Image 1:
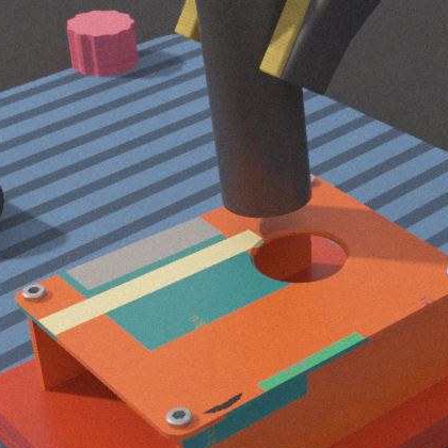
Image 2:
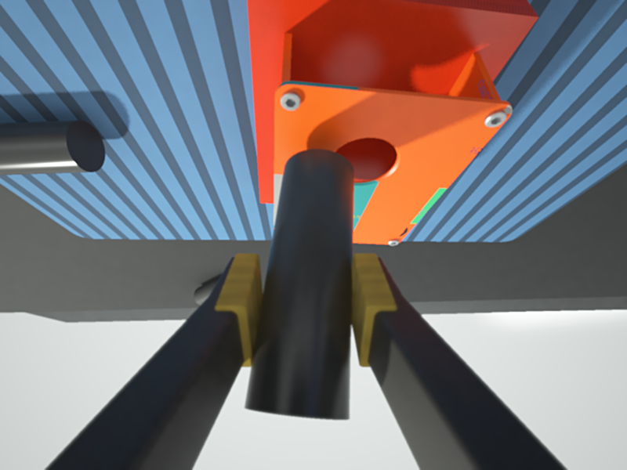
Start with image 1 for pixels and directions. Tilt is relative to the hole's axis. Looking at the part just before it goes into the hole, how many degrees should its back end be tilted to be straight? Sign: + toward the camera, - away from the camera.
+4.2°
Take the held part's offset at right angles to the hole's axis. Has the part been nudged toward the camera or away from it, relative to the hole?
Away from it
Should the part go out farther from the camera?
No
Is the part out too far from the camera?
Yes
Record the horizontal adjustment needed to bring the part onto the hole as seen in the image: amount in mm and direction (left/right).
10 mm right
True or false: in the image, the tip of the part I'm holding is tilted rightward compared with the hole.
True
